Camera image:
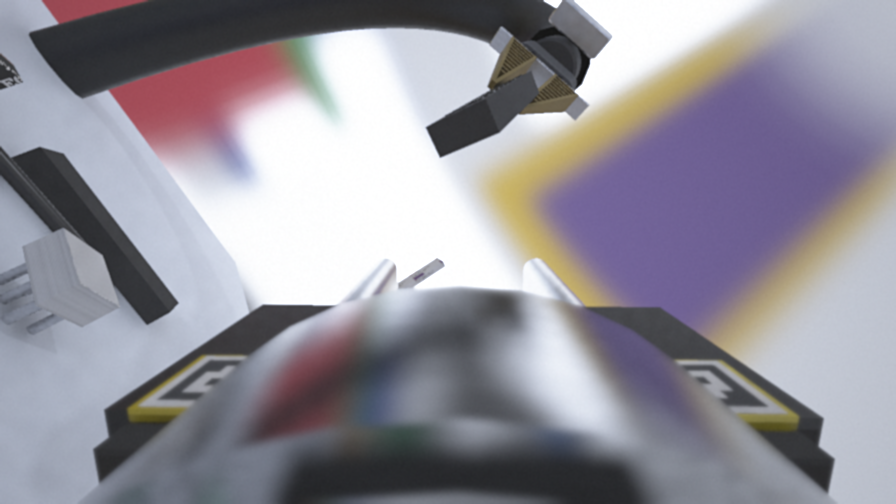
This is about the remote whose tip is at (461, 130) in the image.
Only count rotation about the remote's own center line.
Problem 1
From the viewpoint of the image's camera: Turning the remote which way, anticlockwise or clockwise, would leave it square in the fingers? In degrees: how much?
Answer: 28° anticlockwise
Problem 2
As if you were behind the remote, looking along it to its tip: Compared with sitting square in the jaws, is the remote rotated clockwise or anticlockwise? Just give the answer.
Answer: Anticlockwise
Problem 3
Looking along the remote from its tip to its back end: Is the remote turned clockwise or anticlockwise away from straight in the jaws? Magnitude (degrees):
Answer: 28° clockwise
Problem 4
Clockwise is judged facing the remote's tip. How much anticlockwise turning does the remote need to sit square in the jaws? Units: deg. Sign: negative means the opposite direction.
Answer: 28
